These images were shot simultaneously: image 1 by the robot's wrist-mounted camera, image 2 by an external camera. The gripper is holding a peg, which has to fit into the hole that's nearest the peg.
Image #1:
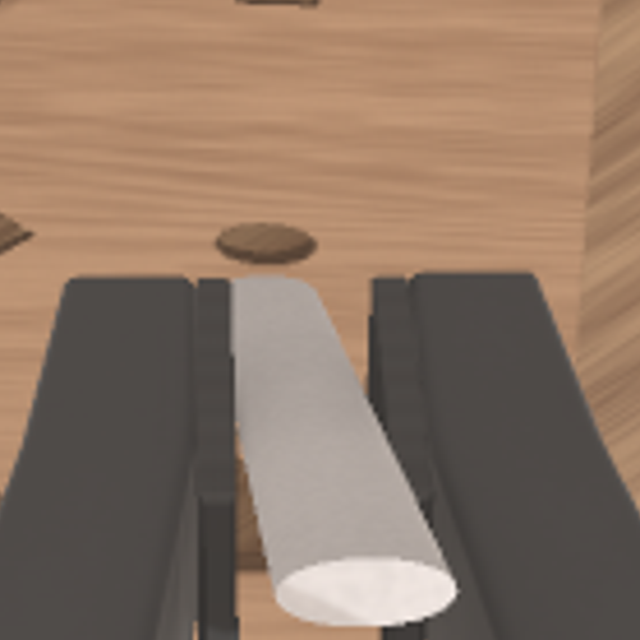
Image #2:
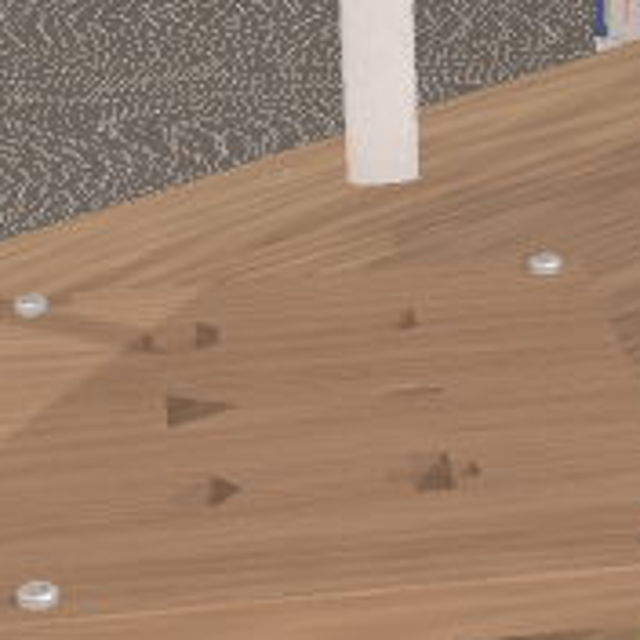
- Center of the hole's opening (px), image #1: (265,244)
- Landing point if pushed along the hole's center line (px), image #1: (249,243)

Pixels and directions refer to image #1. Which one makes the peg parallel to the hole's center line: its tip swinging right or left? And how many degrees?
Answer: 1.1° right

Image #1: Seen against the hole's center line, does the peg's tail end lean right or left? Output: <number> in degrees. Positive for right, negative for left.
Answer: 1.1
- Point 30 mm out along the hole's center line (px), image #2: (393,160)
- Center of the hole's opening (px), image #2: (407,391)
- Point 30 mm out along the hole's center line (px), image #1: (281,303)
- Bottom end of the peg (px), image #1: (262,296)
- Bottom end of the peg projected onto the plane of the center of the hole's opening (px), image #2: (396,391)
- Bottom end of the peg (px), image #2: (383,179)
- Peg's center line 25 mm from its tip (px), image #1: (284,359)

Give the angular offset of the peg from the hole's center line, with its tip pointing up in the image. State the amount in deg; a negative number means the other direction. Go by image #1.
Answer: 0.0

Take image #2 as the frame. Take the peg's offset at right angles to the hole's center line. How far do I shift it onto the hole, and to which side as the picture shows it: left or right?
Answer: 1.4 mm to the right

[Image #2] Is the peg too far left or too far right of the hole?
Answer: left
